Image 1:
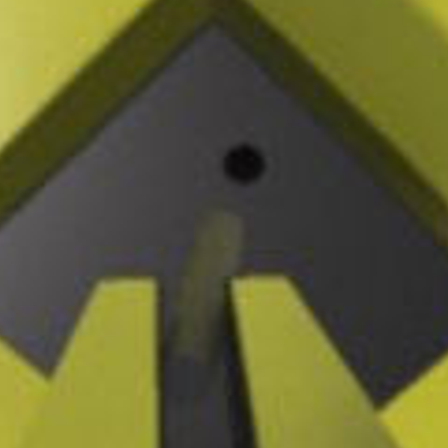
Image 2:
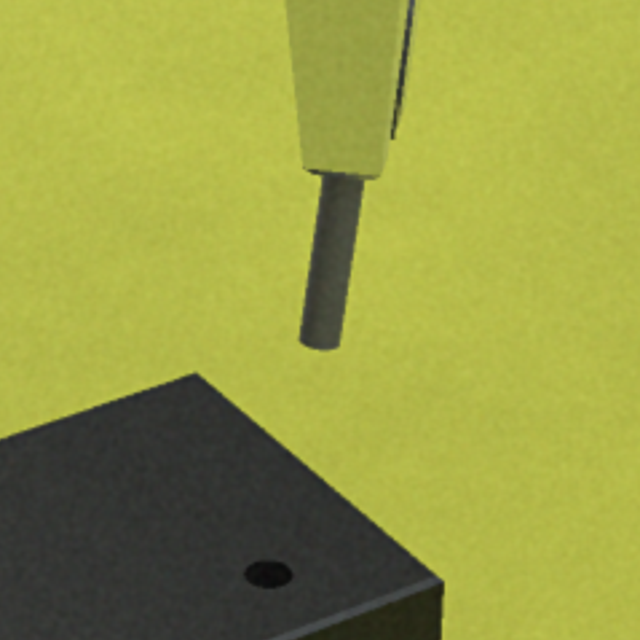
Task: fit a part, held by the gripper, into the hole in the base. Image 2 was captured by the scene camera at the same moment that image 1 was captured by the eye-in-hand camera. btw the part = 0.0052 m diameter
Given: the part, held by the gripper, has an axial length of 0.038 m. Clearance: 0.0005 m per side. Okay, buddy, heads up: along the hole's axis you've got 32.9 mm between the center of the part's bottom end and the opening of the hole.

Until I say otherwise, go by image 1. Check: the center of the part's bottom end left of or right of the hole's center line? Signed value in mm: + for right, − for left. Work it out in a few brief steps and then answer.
Leading end at x=221, y=231, hole at x=243, y=164
Gap along the axis ≈ 32.9 mm
Pushed straight in, it lands at x=207, y=133
Its miss has a component of 30.4 px left
Scale that way ≈ 6.98 px/mm
Offset = 30.4 / 6.98 = 4.4 mm
Answer: -4.4

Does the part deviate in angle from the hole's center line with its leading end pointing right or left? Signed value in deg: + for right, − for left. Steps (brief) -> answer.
Leading end at x=221, y=231
30 mm back along its center line: x=194, y=340
If it were straight, that would be at x=239, y=364
The difference has a component of 39.8 px left
At about 10.53 px/mm, that's 39.8 / 10.53 = 3.8 mm
Its rear end leans asin(3.8 / 30) = 7° that way, so its leading end points right
Answer: 7

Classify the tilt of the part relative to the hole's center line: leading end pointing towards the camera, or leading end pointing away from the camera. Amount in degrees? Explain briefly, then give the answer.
Leading end at x=221, y=231
30 mm back along its center line: x=194, y=340
If it were straight, that would be at x=239, y=364
The difference has a component of 29.0 px towards the camera
At about 8.98 px/mm, that's 29.0 / 8.98 = 3.2 mm
Its rear end leans asin(3.2 / 30) = 6° that way, so its leading end points away from the camera
Answer: away, 6 degrees

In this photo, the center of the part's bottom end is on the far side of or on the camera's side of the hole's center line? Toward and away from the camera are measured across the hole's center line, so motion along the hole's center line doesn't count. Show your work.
Image 1: leading end at x=221, y=231, hole at x=243, y=164
Image 2: leading end at x=319, y=341, hole at x=268, y=574
Let g be the gap along the axis, d the offset away from image 1's camera, and s the offset to the right in image 1
s ≈ -4.4 mm
In image 1 it looks 7.2 mm out along the axis: 0.38 g + 0.92 d + 0.03 s = 7.2
In image 2 it looks 29.2 mm out along the axis: 0.81 g + 0.01 d - 0.59 s = 29.2
Solving: g = 32.9 mm, d = -5.6 mm
Answer: camera's side
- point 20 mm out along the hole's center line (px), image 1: x=255, y=222
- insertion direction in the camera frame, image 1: [0.05, -0.33, 0.94]
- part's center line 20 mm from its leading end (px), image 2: x=341, y=193
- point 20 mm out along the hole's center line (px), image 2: x=271, y=446
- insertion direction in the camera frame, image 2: [0.04, 0.83, 0.55]
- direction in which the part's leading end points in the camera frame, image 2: [-0.08, 0.89, 0.45]
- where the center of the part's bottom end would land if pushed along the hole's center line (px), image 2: x=313, y=556

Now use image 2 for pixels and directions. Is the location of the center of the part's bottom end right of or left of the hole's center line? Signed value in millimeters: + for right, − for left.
5.7

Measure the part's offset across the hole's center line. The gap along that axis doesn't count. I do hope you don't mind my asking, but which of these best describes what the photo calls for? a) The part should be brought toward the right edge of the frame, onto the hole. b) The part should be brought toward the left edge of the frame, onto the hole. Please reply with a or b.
b
